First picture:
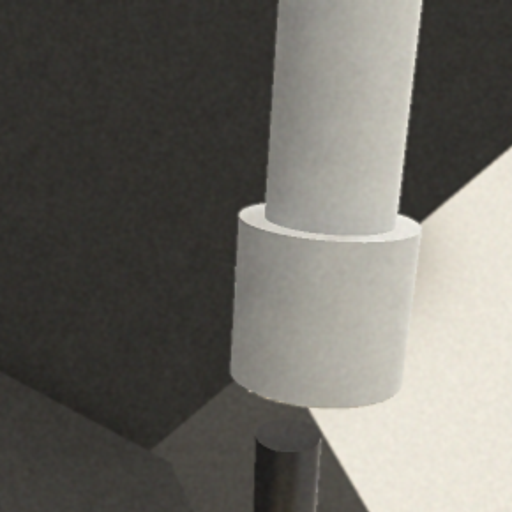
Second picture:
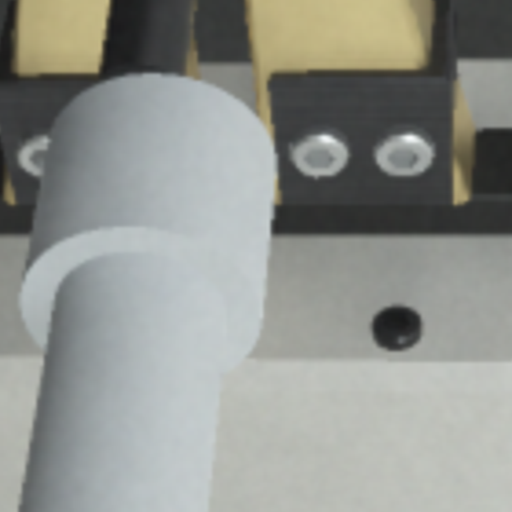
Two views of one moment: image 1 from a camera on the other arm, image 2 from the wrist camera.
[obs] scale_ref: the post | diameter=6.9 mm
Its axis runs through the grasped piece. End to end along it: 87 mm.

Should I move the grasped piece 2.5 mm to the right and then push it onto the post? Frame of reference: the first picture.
Not yet. That move goes the wrong way. Swing the grasped piece's tail end 8° toward the viewer, pivoting on its leading end. Shift the grasped piece 2.5 mm to the left. Then slide it straight on.
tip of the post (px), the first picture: x=288, y=435
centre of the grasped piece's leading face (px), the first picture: x=316, y=378
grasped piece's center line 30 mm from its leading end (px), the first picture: x=344, y=66
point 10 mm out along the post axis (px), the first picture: x=292, y=349
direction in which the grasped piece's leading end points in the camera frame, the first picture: [-0.07, 0.91, 0.42]
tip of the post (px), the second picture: x=139, y=92
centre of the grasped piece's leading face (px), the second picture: x=161, y=157
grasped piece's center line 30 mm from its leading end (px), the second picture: x=119, y=462
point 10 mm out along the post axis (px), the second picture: x=125, y=194
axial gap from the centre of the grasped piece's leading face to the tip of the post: 6.7 mm
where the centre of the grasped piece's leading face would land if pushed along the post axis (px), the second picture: x=170, y=89
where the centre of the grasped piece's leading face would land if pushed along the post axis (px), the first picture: x=312, y=434
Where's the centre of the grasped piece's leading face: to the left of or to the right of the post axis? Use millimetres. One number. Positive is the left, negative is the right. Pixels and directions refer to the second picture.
-2.4
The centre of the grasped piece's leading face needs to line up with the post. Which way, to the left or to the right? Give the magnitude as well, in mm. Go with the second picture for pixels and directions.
left, 2.4 mm
